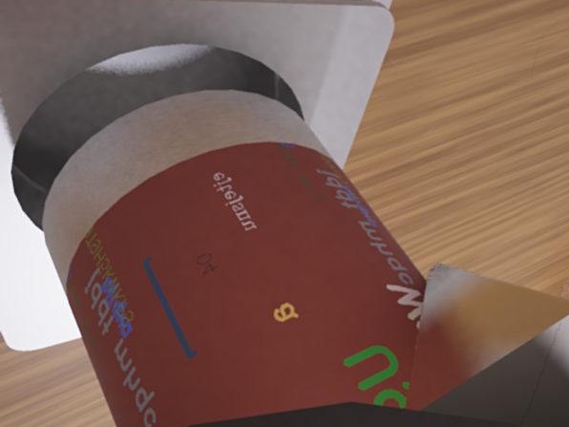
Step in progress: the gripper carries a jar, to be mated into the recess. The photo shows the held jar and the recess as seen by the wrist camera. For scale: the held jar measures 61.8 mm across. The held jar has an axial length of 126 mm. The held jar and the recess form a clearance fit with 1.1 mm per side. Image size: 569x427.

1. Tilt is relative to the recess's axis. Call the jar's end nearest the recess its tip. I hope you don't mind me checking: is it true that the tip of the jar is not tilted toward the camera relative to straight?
Yes
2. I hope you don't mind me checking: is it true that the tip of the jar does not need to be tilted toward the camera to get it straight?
No
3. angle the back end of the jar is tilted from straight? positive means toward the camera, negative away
+2.5°
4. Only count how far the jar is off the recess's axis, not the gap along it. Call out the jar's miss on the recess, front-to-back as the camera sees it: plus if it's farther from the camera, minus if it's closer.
+2 mm
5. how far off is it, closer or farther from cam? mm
farther, 2 mm
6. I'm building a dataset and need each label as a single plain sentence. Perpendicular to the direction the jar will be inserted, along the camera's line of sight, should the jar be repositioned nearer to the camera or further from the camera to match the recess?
It should be repositioned nearer to the camera.
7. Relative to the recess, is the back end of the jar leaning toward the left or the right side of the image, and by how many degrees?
Toward the right side, 3.0 degrees
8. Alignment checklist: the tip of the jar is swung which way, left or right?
left
